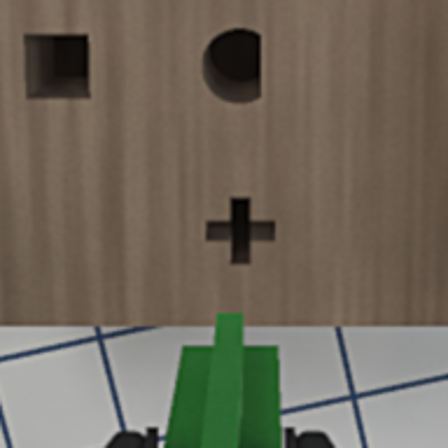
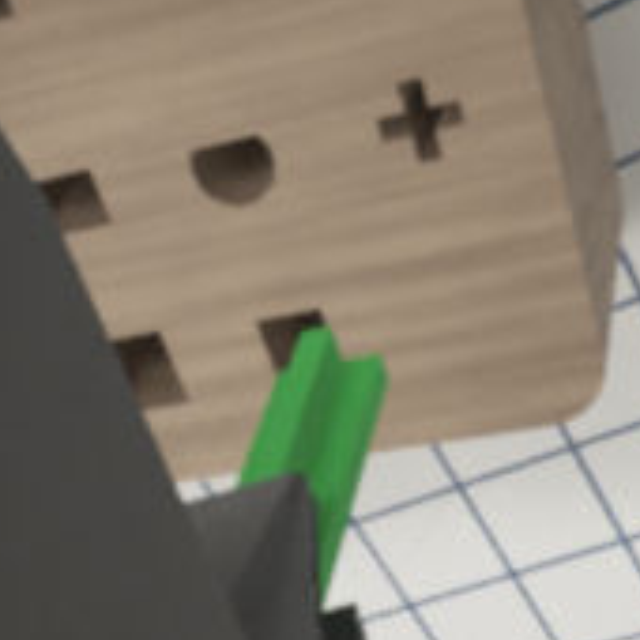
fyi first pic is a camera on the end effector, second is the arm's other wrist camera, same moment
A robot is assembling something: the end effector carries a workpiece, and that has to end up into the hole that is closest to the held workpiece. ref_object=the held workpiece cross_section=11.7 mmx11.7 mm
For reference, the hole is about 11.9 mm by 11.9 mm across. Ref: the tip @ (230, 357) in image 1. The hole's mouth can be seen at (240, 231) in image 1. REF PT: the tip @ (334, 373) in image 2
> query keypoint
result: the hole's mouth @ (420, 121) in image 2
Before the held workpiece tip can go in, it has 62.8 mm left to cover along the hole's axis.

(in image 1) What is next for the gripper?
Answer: It's lined up and straight, so push it straight in.
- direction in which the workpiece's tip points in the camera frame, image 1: [0.00, -0.17, 0.98]
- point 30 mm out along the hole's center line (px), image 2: (383, 227)
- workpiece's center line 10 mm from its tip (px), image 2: (316, 426)
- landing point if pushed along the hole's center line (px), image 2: (421, 121)
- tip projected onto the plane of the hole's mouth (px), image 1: (239, 231)
